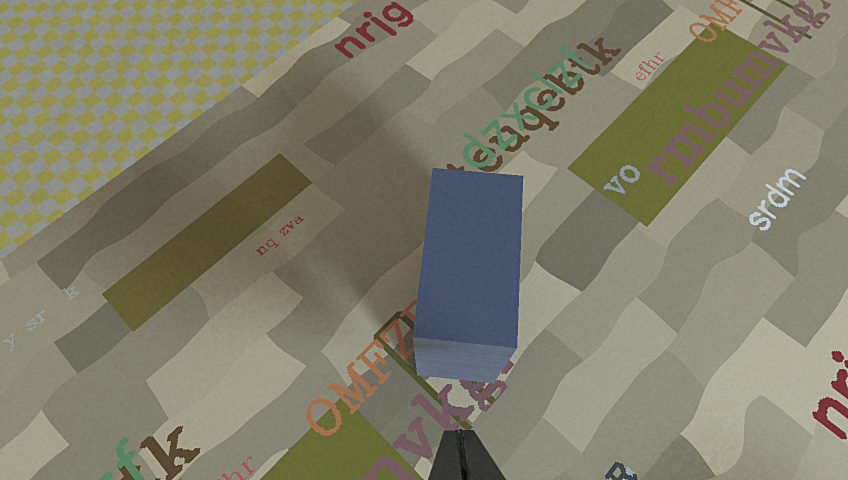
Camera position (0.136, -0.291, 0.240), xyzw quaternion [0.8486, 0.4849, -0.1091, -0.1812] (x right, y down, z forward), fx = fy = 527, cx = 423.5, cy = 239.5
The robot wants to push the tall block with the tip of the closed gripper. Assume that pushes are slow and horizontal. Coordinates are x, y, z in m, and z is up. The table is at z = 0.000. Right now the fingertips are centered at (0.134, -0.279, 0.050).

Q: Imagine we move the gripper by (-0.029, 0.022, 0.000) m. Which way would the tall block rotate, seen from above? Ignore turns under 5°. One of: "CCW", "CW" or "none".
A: none

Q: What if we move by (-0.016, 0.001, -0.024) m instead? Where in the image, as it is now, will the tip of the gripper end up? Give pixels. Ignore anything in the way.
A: (436, 416)

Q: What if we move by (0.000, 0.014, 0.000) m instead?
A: (494, 430)
